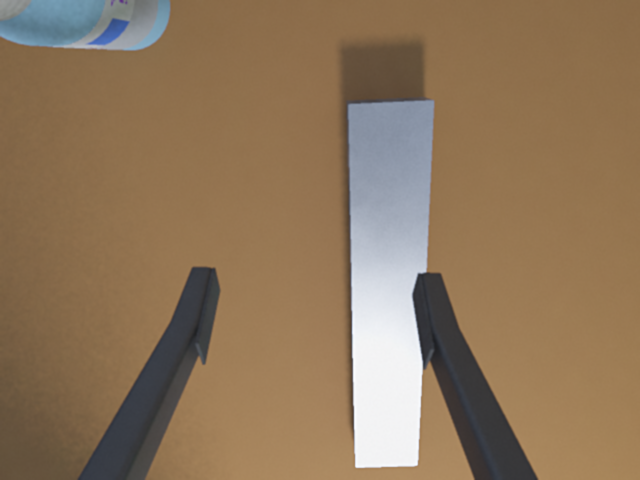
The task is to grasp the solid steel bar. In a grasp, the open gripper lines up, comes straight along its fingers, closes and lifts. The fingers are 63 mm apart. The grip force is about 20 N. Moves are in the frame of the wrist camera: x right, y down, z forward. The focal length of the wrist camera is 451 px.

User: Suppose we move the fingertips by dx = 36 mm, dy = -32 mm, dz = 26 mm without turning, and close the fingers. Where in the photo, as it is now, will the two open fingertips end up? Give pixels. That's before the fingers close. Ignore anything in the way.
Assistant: (329, 187) and (495, 191)

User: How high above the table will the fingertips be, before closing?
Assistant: 47 mm

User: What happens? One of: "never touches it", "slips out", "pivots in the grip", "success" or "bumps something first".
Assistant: never touches it

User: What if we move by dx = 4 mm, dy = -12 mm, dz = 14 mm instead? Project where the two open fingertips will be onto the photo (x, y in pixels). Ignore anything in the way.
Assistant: (237, 241) and (416, 245)

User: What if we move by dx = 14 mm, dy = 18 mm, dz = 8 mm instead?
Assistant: (265, 331) and (450, 335)

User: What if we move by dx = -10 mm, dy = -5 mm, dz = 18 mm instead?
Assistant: (203, 260) and (377, 264)

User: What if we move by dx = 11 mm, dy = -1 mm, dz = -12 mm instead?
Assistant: (245, 280) and (458, 285)
